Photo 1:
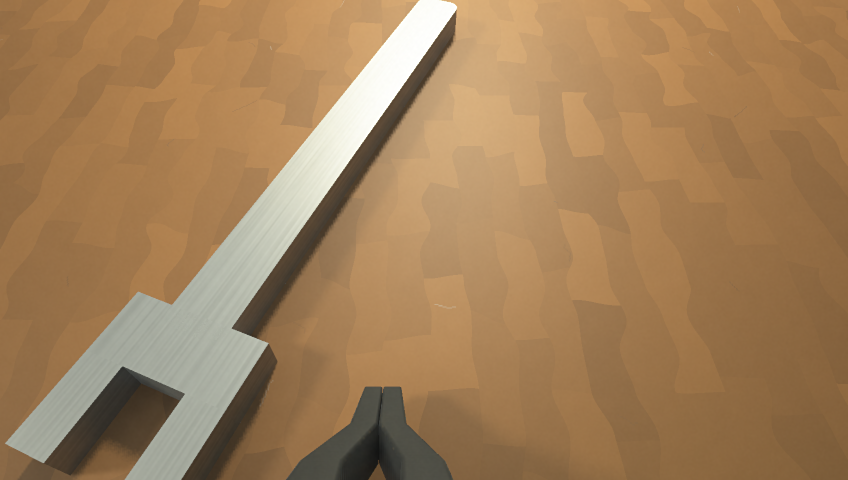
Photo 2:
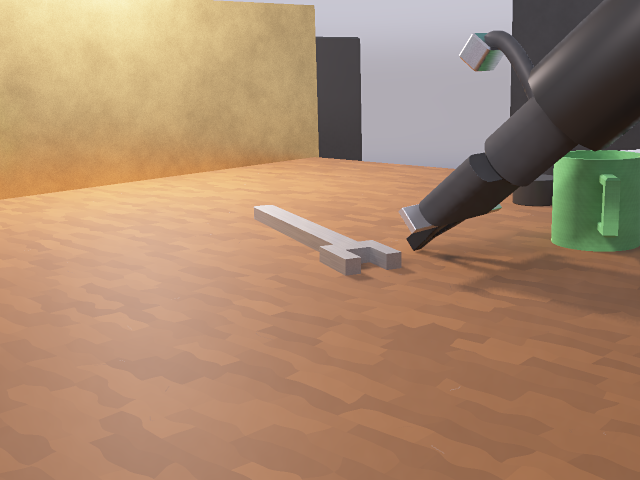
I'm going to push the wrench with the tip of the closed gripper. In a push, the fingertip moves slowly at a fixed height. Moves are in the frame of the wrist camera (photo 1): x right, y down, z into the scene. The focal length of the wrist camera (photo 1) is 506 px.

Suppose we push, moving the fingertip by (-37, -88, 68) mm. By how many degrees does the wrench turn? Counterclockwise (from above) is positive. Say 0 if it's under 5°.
0

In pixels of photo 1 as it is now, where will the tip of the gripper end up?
(310, 155)

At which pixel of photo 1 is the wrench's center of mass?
(314, 182)

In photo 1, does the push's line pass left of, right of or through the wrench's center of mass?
Through it

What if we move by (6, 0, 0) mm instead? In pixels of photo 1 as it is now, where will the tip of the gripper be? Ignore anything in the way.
(404, 406)

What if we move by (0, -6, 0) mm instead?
(383, 385)

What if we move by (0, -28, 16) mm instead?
(387, 308)

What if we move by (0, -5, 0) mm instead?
(383, 390)

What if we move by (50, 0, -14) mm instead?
(557, 423)
